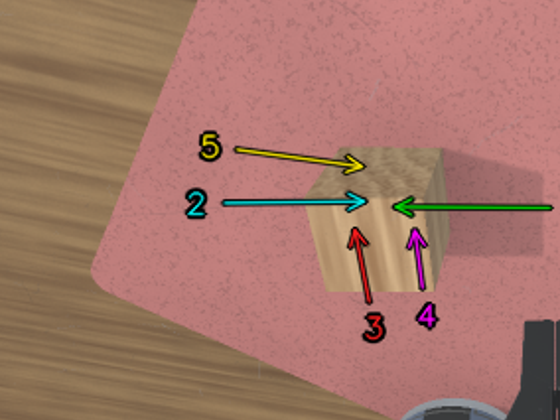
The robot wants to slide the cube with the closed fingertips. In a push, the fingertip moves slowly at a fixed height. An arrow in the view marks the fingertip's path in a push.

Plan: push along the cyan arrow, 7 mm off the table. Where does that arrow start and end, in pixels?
From (224, 202) to (364, 201)

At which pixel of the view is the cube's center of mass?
(386, 217)

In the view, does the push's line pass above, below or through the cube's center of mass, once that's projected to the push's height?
Through it

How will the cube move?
It slides along with almost no turn.
